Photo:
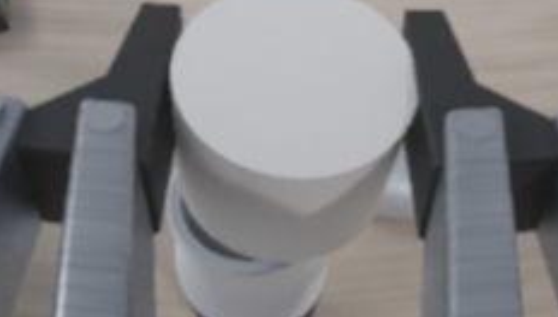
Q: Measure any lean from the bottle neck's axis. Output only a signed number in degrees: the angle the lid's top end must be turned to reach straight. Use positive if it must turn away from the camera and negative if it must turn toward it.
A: -6
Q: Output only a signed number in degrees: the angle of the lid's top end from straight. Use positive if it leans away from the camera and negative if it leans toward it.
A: 6
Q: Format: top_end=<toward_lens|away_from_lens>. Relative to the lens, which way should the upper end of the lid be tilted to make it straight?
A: top_end=toward_lens
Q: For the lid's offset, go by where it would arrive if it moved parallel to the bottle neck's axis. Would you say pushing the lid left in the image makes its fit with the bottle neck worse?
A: No
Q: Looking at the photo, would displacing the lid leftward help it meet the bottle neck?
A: Yes
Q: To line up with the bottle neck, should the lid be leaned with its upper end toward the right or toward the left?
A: Its upper end should be leaned toward the left.
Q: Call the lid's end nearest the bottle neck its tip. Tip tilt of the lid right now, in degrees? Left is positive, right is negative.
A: +3°
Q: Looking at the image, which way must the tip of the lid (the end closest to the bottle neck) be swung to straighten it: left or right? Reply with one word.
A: right
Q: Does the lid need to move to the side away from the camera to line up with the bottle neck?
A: No
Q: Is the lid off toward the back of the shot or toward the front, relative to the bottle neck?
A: Toward the back
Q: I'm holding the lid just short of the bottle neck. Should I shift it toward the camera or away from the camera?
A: I should shift it toward the camera.
